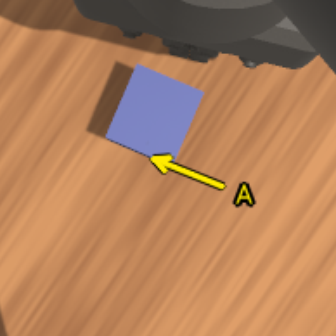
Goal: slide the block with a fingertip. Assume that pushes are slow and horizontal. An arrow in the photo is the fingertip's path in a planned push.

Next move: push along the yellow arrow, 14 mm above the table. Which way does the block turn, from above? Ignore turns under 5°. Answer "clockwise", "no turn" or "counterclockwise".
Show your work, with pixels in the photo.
The push goes from (222, 186) to (154, 159).
In the photo, it goes mostly left.
The center of mass is at (154, 117).
The push's line passes below the center of mass.
Pushing left, below the center of mass, turns it clockwise.
Answer: clockwise
